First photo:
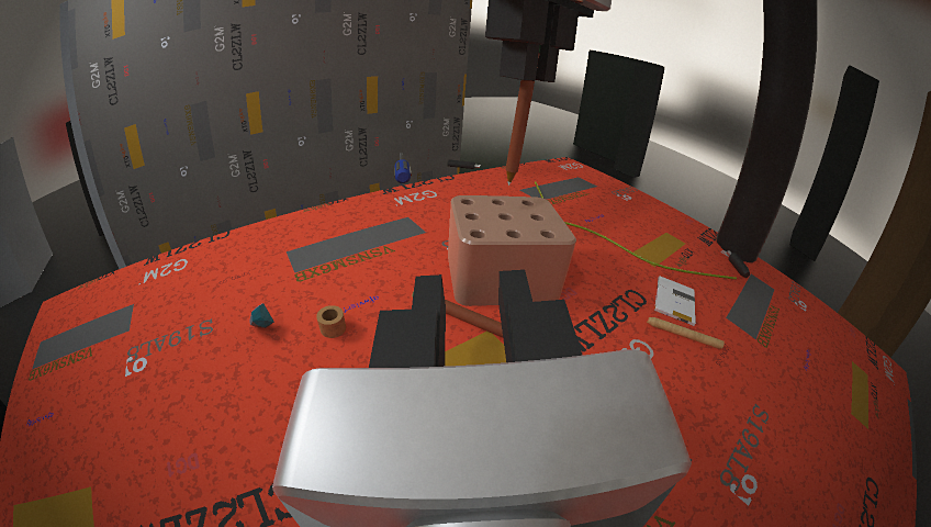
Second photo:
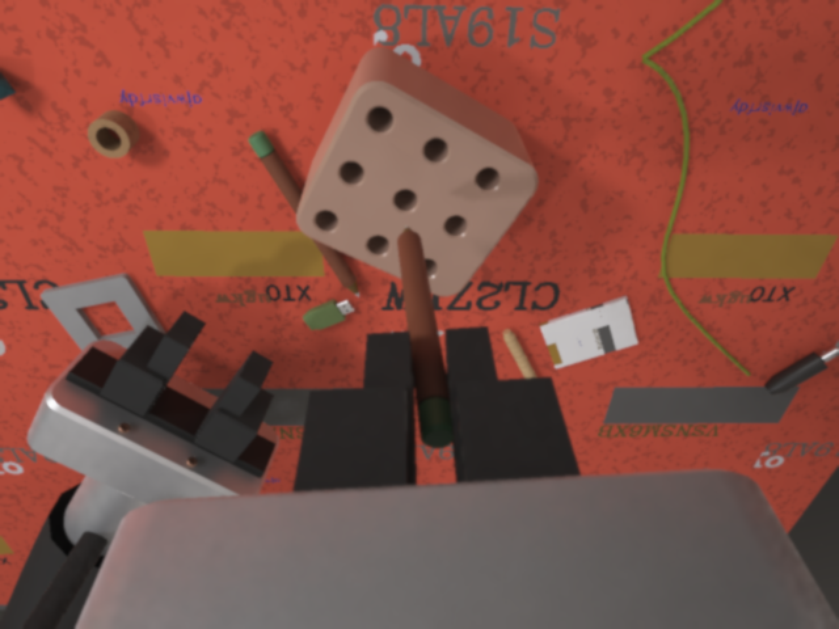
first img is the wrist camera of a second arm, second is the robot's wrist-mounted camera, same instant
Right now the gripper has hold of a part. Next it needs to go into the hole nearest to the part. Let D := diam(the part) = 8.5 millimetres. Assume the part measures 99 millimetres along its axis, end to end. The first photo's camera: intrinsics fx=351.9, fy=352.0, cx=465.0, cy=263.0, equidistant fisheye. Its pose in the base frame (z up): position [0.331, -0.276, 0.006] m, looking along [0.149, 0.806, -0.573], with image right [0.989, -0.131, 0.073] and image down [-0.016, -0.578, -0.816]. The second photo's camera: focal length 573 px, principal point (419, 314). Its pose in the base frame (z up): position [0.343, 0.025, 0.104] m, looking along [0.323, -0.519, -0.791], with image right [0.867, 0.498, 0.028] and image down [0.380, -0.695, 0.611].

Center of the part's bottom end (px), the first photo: (508, 185)
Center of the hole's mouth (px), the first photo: (505, 216)
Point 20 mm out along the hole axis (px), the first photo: (509, 190)
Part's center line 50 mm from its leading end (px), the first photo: (522, 112)
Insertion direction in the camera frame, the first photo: [-0.07, 0.82, 0.57]
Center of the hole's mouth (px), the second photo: (405, 201)
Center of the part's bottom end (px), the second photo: (407, 226)
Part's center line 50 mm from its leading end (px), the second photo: (419, 309)
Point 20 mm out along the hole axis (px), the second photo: (406, 225)
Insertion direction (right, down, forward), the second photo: [-0.03, -0.61, 0.79]
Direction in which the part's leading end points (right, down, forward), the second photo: [-0.09, -0.61, 0.79]
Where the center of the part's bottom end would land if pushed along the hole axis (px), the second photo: (406, 198)
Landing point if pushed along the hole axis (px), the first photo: (504, 215)
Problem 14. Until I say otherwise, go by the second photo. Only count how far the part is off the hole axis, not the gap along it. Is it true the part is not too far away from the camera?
Yes
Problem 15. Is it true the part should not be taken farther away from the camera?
No
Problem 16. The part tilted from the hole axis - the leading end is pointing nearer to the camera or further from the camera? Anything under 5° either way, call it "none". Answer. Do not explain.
none
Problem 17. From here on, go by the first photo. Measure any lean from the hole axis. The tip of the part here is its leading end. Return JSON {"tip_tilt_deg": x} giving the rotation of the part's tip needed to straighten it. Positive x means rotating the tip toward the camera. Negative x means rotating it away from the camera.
{"tip_tilt_deg": -2.6}
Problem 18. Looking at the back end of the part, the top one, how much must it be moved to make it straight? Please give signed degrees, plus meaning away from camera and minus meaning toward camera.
-2.6°
